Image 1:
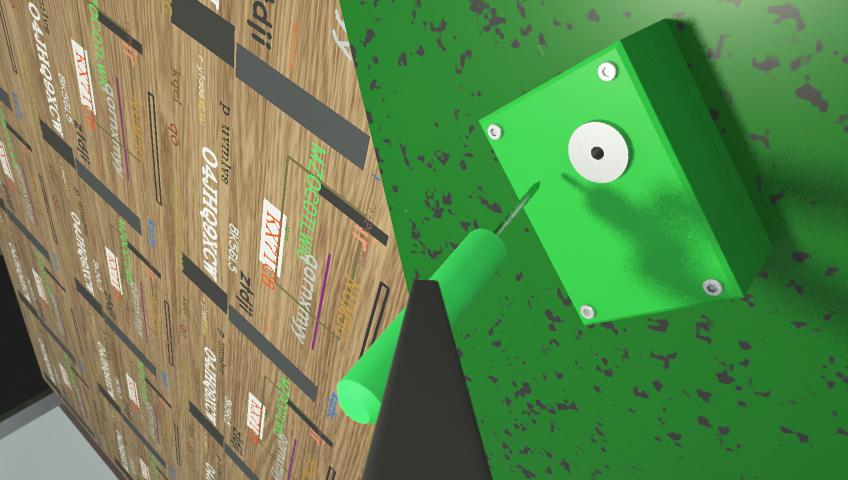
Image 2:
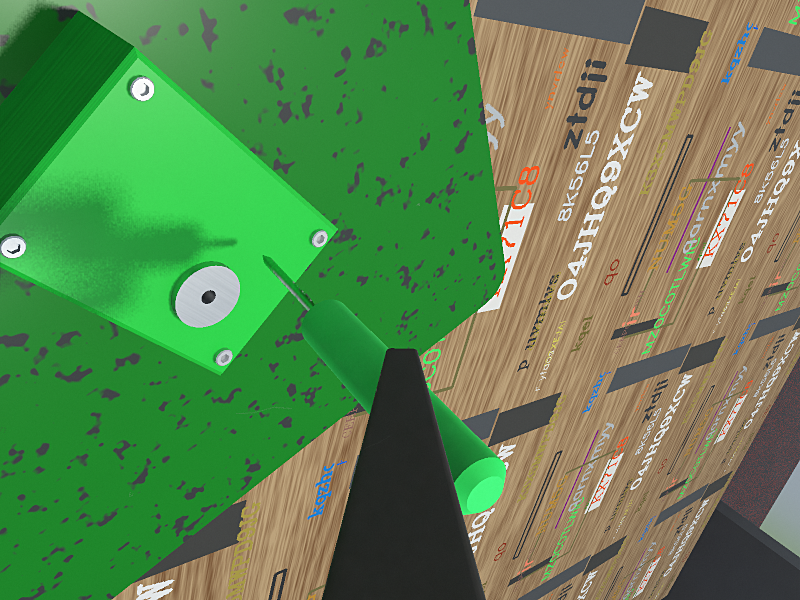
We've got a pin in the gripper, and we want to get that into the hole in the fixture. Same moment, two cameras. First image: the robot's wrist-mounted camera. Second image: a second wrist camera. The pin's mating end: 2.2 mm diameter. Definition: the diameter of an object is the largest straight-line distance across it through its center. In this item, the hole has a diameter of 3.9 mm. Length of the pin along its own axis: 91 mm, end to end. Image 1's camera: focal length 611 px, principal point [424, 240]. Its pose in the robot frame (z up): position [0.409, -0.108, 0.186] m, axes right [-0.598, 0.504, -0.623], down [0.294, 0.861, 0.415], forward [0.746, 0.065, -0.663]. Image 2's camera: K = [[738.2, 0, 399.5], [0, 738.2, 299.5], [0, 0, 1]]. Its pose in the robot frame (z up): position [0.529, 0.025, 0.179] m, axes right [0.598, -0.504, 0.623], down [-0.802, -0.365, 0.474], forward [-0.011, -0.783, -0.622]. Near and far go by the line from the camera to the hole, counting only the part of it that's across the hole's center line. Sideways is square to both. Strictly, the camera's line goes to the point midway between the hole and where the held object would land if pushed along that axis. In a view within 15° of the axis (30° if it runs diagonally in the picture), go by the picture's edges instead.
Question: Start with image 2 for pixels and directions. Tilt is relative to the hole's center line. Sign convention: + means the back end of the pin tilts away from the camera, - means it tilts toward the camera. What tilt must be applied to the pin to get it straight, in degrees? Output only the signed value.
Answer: +8.5

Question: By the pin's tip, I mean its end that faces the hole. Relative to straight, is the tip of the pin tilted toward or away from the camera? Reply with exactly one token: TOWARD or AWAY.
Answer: AWAY

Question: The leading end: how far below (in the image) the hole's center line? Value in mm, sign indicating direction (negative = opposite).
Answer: -16.4
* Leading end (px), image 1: [539, 181]
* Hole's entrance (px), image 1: [597, 153]
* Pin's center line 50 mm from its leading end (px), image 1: [457, 282]
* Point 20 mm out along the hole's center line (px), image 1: [562, 178]
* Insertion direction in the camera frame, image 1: [0.62, -0.41, 0.66]
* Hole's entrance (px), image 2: [208, 297]
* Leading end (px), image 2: [262, 255]
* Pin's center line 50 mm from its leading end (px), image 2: [359, 359]
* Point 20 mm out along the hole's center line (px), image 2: [248, 337]
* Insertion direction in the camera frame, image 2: [-0.62, -0.47, 0.62]
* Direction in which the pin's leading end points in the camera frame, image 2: [-0.51, -0.44, 0.74]
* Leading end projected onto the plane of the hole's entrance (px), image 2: [249, 244]
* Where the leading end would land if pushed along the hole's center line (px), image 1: [550, 173]

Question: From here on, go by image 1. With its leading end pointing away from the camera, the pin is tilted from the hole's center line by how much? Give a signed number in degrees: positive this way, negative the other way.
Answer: 1.2
